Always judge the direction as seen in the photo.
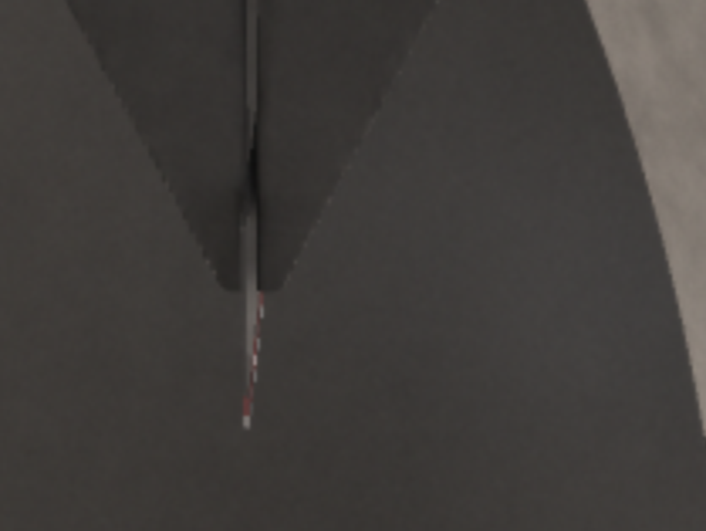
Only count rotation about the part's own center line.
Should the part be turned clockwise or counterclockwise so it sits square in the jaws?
counterclockwise
